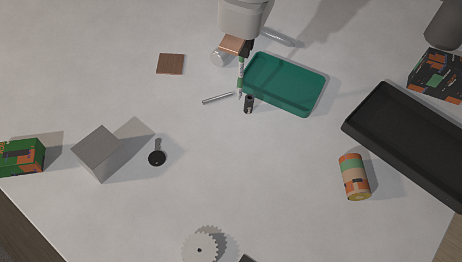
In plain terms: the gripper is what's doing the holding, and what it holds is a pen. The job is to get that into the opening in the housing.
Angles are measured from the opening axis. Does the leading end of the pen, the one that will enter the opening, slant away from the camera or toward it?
toward

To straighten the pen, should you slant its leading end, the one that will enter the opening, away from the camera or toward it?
away

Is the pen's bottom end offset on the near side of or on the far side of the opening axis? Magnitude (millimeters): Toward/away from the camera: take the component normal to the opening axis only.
8 mm to the near side

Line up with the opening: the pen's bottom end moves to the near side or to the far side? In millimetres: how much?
8 mm to the far side

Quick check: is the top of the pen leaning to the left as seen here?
Yes.

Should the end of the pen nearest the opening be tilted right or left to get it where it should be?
left

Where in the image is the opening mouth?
(249, 97)

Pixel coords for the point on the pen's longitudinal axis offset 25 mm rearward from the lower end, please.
(239, 88)

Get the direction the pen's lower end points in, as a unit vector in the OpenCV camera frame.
[-0.02, 0.58, 0.82]

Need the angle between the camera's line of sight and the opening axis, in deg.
39

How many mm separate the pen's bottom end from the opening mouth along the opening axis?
Unclear from this far: probably 0 to 16 mm. A closer look would help.

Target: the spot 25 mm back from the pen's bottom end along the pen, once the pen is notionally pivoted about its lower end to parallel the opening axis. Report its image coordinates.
(240, 89)

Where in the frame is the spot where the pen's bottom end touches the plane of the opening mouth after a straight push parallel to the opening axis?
(239, 100)
